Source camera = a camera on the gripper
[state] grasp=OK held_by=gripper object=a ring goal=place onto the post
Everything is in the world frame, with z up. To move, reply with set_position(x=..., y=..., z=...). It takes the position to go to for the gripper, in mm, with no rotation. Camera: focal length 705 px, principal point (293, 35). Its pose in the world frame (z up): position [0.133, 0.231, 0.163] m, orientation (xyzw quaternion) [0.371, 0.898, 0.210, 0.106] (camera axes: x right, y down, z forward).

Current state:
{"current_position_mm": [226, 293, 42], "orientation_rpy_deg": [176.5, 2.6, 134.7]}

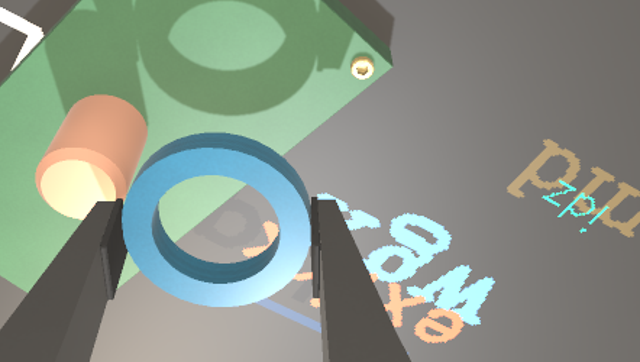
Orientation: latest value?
[176.5, 2.6, 134.7]
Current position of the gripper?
[226, 293, 42]
